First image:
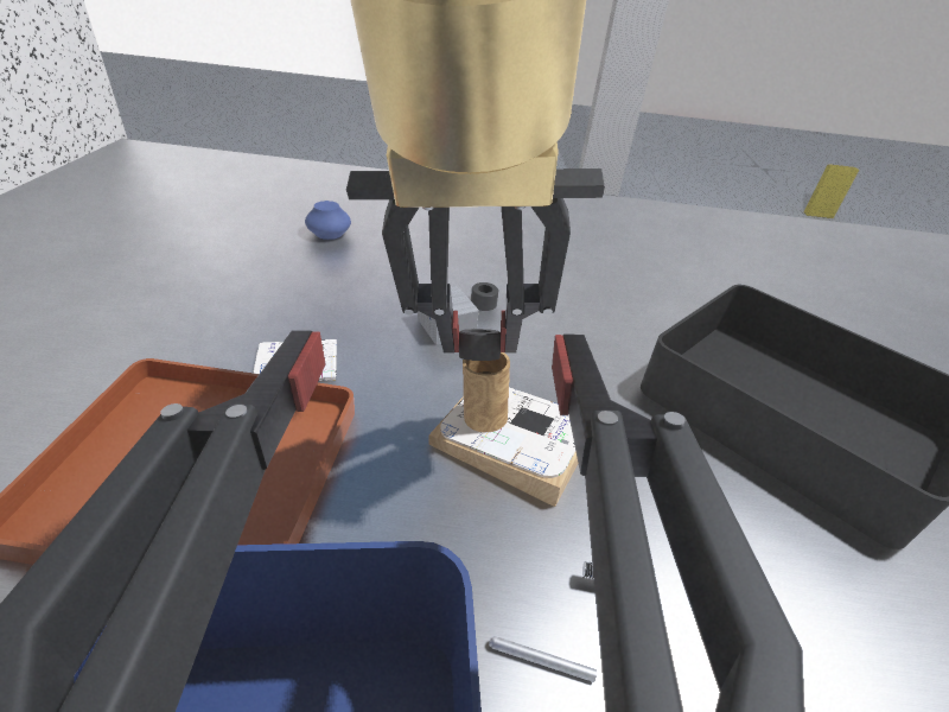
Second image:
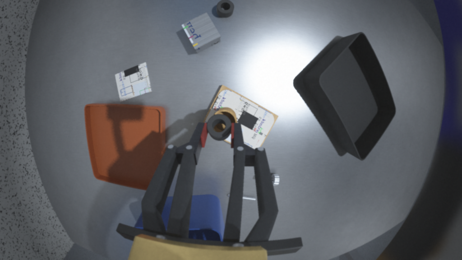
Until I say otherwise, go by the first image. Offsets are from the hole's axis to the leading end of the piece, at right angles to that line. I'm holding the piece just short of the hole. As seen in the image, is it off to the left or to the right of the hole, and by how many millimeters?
To the left, 3.9 mm
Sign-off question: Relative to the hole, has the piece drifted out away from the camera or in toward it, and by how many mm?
In toward the camera, 5.6 mm
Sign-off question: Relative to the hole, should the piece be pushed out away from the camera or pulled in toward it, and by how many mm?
Out away from the camera, 5.6 mm
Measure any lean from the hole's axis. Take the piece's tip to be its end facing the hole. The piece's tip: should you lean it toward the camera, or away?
away
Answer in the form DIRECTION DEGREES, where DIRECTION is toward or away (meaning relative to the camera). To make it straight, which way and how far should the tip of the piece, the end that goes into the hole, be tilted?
away 25.8
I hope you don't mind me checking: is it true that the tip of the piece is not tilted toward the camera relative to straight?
No
